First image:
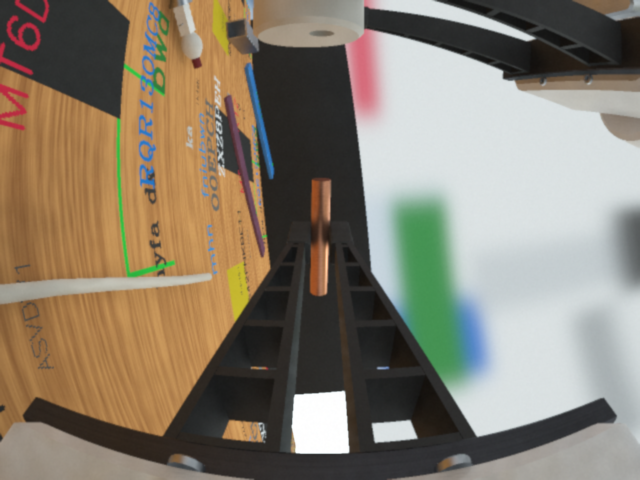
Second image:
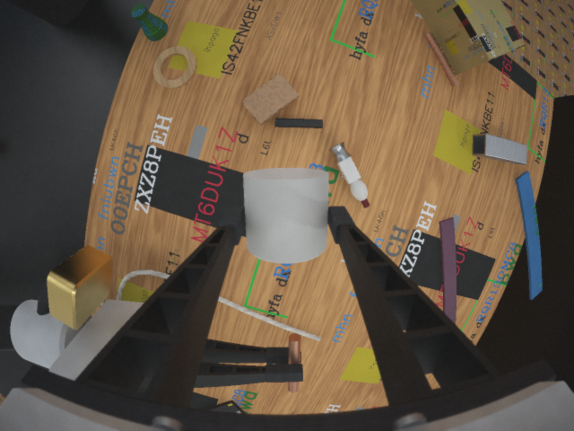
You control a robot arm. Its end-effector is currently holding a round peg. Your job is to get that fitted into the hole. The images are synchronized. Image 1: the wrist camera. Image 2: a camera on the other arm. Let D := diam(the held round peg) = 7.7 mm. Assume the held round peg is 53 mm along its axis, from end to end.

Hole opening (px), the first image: (321, 33)
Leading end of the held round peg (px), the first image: (321, 179)
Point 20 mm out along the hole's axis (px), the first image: (321, 85)
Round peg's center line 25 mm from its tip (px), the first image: (320, 236)
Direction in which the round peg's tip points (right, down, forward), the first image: [0.02, -0.93, -0.37]
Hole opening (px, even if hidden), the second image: (277, 251)
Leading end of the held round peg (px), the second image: (294, 337)
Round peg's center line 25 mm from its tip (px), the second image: (294, 364)
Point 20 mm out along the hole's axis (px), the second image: (278, 285)
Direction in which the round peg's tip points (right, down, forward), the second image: [0.00, -0.95, -0.30]
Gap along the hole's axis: 57.6 mm
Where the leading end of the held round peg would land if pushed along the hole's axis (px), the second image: (295, 251)
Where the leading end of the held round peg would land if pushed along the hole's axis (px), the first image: (321, 39)
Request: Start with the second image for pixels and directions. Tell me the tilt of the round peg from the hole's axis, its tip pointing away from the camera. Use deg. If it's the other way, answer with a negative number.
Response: -1.2
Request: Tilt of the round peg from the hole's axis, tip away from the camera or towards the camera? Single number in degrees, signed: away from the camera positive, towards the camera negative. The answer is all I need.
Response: -1.2
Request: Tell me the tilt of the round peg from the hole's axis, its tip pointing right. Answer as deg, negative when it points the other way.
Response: 0.8
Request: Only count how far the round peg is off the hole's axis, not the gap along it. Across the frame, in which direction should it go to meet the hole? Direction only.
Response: left
